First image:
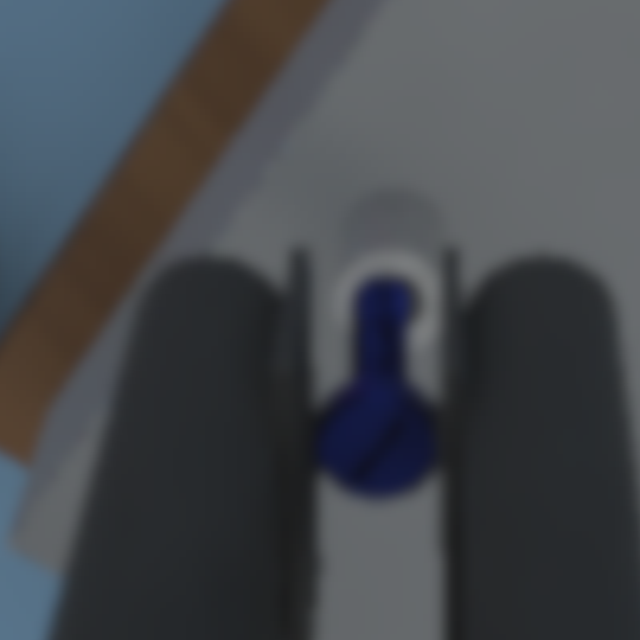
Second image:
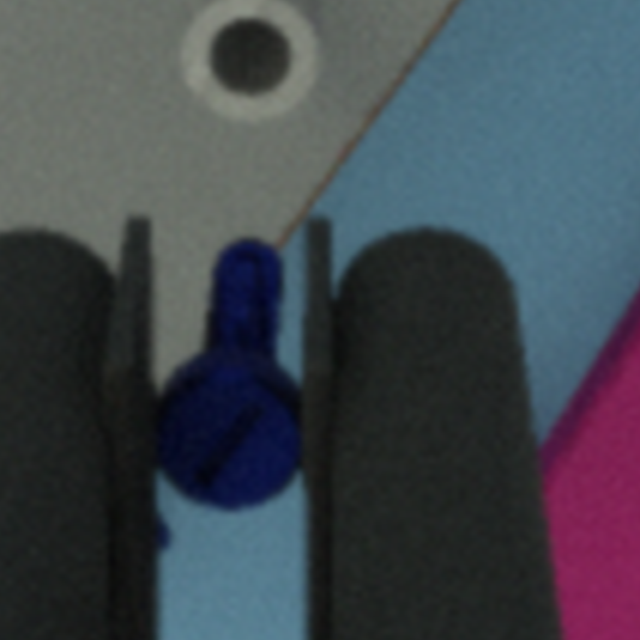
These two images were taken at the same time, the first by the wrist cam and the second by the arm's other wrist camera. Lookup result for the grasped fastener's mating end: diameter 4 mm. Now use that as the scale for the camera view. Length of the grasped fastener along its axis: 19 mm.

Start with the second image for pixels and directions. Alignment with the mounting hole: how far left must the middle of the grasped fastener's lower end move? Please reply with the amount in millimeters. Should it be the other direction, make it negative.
0.7
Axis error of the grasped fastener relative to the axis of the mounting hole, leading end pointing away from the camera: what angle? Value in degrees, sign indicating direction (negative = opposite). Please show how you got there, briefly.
If it were straight, the grasped fastener would be seen about 27° from end-on
It's seen about 25° from end-on
Its back end leans 27 - 25 = 2° closer to the camera, so its leading end points farther from the camera
Answer: 2
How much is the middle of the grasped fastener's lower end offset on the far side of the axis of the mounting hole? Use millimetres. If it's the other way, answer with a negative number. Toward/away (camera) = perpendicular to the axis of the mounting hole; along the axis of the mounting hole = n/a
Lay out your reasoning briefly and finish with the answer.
The second image: leading end at (249, 269), mounting hole at (250, 57)
The first image: leading end at (380, 298), mounting hole at (391, 303)
Let g be the gap along the axis, d the offset away from the second image's camera, and s the offset to the right in the second image
s ≈ 0.7 mm
In the second image it looks 11.5 mm out along the axis: 0.39 g + 0.92 d - 0.01 s = 11.5
In the first image it looks -0.3 mm out along the axis: 0.44 g - 0.9 d = -0.3
Solving: g = 13.3 mm, d = 6.9 mm
Answer: 6.9
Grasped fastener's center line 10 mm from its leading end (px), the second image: (239, 353)
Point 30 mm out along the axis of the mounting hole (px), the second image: (233, 298)
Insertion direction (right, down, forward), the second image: [0.01, -0.29, 0.96]
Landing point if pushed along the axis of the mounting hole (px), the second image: (255, 165)
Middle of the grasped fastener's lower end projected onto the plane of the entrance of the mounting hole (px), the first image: (386, 216)
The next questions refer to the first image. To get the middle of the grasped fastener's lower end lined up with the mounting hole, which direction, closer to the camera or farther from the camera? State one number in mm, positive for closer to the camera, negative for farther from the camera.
-6.8
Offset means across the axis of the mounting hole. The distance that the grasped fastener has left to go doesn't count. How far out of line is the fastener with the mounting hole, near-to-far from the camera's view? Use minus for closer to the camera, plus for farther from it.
-6.8 mm
